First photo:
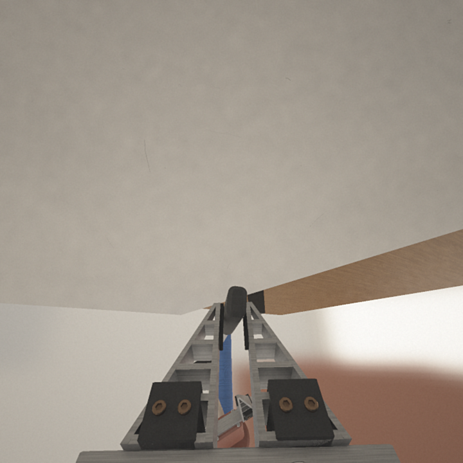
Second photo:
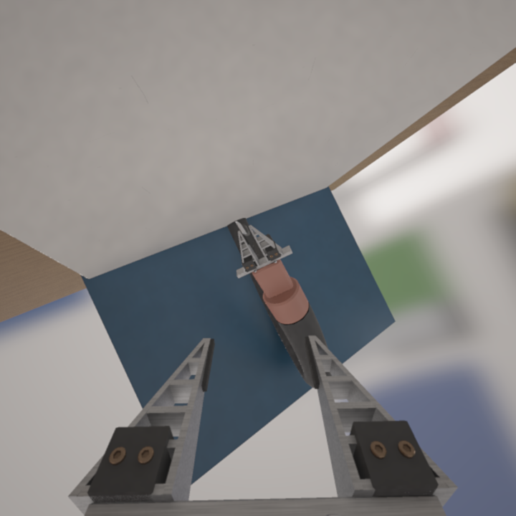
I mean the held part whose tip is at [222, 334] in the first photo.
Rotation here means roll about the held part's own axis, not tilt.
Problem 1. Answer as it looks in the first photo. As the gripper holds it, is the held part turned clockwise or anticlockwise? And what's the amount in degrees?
clockwise, 7 degrees

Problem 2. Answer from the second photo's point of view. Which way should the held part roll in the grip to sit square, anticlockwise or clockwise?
clockwise

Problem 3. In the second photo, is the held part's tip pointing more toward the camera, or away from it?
toward
